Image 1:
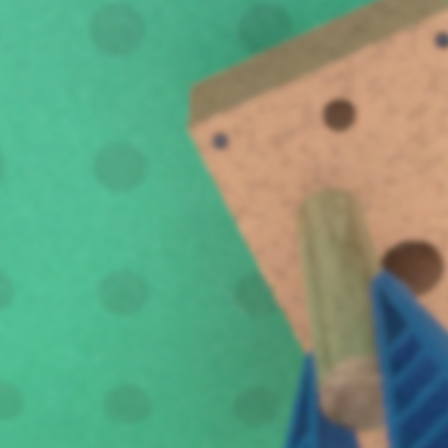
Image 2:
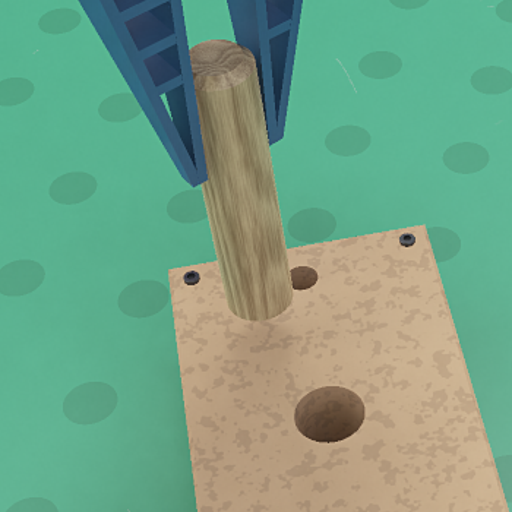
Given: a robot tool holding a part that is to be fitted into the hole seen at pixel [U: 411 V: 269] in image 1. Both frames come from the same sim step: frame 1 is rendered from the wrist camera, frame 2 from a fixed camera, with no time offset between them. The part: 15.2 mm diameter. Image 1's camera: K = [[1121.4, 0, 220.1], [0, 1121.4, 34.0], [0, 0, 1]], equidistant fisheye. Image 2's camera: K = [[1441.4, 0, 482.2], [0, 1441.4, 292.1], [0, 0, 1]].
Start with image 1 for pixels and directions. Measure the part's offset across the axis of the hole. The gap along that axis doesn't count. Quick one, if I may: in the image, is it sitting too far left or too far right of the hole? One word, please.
left

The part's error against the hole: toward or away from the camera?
Toward
